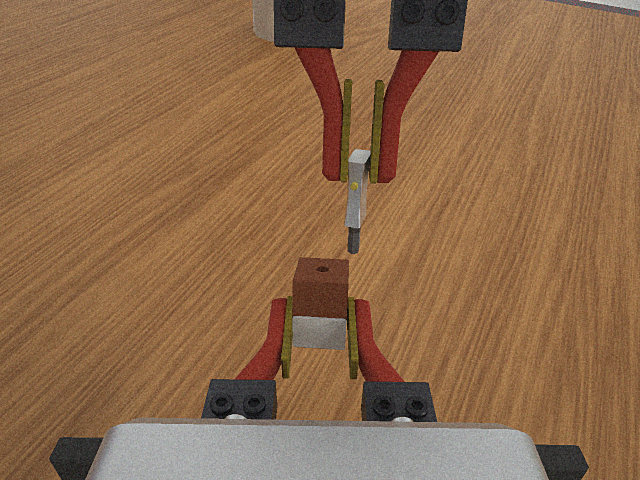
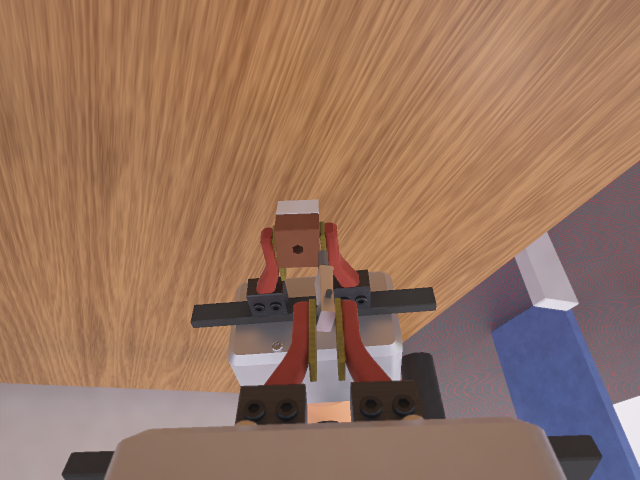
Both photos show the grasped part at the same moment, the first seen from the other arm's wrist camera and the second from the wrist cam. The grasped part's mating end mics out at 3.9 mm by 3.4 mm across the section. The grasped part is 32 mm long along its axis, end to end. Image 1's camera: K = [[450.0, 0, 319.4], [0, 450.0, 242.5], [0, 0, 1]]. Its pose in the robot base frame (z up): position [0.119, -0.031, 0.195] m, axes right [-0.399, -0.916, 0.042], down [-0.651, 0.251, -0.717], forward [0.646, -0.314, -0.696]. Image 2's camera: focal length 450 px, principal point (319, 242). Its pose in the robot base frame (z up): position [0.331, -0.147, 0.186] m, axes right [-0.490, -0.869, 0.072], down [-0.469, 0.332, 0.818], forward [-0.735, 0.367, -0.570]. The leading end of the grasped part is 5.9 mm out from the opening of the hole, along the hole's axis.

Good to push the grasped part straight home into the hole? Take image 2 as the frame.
No. Tilt the grasped part's tail end 9 deg closer to the camera, pivoting on its tip. Roll it 12 deg counterclockwise, as seen from its tail end. Shift the grasped part 9 mm left and 2 mm farther from the camera. Then push it straight in.
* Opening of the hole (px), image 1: (322, 269)
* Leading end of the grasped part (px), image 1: (353, 251)
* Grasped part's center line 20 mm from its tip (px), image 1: (357, 193)
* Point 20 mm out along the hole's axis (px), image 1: (324, 209)
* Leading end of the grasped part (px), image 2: (322, 253)
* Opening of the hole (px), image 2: (297, 249)
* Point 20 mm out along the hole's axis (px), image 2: (296, 281)
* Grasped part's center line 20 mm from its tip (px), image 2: (324, 294)
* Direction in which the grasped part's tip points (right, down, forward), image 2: [-0.03, -0.68, 0.74]
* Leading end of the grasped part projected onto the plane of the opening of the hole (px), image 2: (322, 244)
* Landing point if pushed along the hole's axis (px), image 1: (352, 267)
